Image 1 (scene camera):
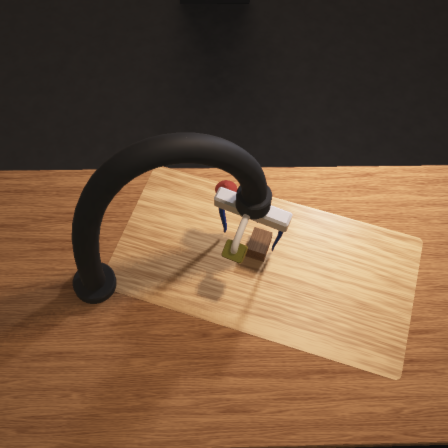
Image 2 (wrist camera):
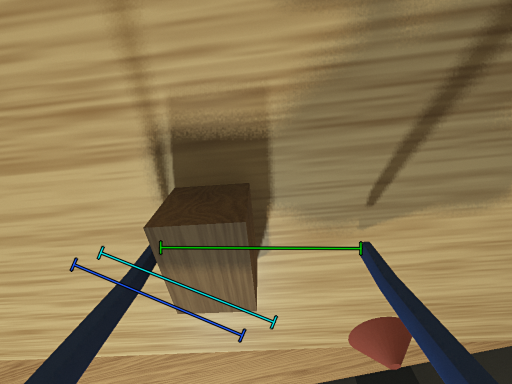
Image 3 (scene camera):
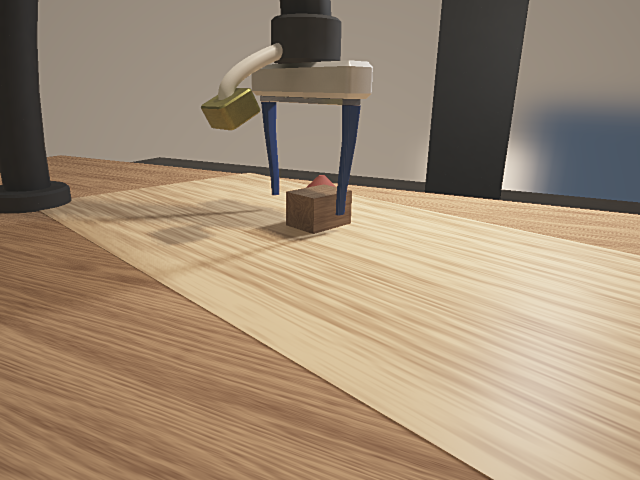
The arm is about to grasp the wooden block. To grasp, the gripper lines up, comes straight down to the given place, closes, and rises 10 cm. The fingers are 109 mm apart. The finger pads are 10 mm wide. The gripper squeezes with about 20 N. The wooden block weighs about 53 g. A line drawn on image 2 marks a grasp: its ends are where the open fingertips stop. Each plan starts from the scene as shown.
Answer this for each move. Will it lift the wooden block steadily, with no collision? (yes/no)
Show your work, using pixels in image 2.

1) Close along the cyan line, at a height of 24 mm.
Open fingertips: [100, 252] and [273, 322]
Way in: clear.
The fingers overlap it by 13 mm from their tips.
They only catch its edge, so the first finger pushes it aside.
Answer: no

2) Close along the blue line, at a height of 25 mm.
Open fingertips: [73, 264] and [242, 335]
Way in: clear.
Between the pads: nothing. They close 10 mm to the side of it.
Answer: no
